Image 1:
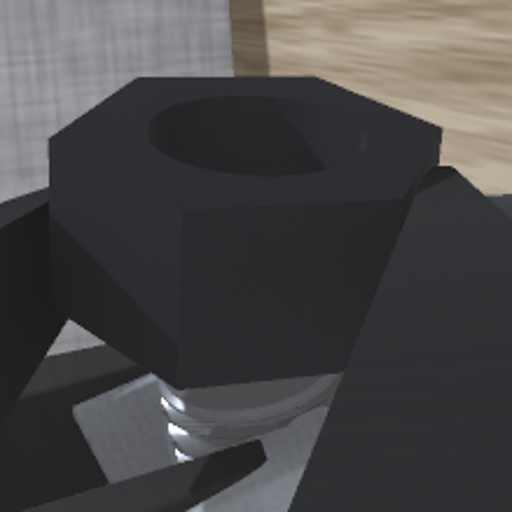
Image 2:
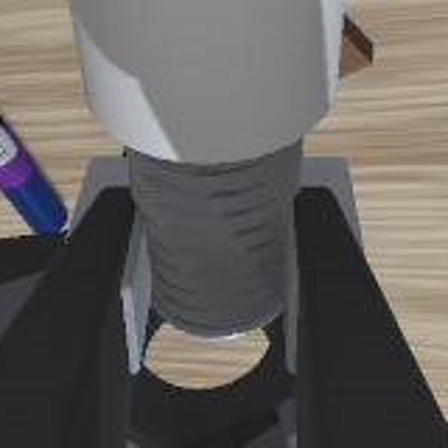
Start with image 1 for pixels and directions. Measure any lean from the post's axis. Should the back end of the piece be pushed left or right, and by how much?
Left, 11°
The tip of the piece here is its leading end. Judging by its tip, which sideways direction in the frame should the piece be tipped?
Right
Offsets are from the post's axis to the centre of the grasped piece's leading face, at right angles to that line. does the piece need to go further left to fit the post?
yes
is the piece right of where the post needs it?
yes
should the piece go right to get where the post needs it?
no
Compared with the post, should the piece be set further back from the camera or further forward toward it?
Further back
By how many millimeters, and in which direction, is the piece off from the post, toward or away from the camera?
3.2 mm toward the camera
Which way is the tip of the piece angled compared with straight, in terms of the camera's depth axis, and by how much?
Toward the camera, 2°
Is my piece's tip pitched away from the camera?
No.
